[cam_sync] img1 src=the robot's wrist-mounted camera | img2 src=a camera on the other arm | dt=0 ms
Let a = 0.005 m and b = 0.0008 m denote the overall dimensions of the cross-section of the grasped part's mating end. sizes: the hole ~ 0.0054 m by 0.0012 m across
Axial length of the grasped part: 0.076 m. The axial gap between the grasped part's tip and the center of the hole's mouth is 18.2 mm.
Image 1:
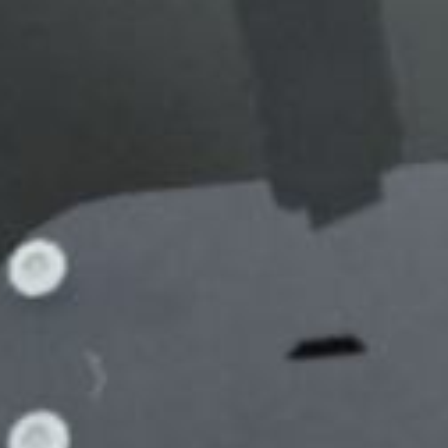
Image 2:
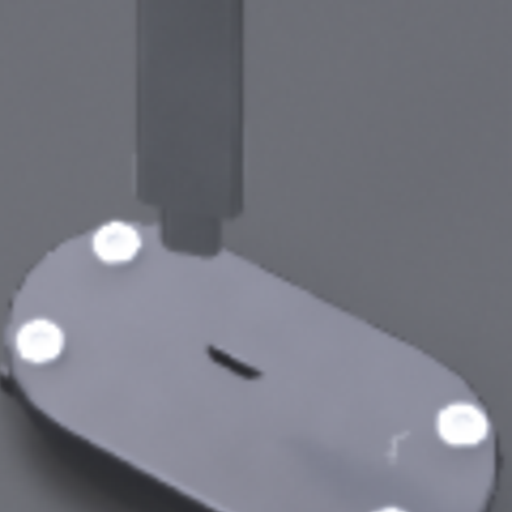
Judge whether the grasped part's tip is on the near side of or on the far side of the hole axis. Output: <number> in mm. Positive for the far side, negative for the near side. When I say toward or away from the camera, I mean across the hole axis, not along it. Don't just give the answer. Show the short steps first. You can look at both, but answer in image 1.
Image 1: tip at (345, 211), hole at (326, 346)
Image 2: tip at (189, 251), hole at (233, 363)
Let g be the gap along the axis, d the offset away from image 1's camera, and s the offset to the right in image 1
s ≈ 3.1 mm
In image 1 it looks 7.7 mm out along the axis: 0.3 g + 0.95 d - 0.03 s = 7.7
In image 2 it looks 8.8 mm out along the axis: 0.53 g - 0.78 d + 0.33 s = 8.8
Solving: g = 18.3 mm, d = 2.4 mm
Answer: 2.4
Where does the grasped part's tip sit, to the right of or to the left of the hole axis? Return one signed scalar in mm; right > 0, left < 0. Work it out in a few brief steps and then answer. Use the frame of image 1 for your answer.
Tip at (345, 211), hole at (326, 346)
Gap along the axis ≈ 18.2 mm
Pushed straight in, it lands at (362, 302)
Its miss has a component of 44.6 px right
Scale that way ≈ 14.38 px/mm
Offset = 44.6 / 14.38 = 3.1 mm
Answer: 3.1
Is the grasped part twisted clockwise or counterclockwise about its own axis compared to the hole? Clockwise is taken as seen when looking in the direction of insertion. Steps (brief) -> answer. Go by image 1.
Across its tip, its midline runs from (310, 227) to (380, 195)
Matched to the hole, that would run from (307, 215) to (384, 207)
So it's rolled about 19° counterclockwise
Answer: Counterclockwise
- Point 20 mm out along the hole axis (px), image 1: (303, 249)
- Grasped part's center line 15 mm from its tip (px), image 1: (328, 119)
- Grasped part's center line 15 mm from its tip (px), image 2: (189, 136)
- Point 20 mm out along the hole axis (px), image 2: (237, 228)
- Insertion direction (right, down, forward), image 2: [-0.02, 0.47, 0.88]
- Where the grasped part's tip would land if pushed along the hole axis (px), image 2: (189, 371)
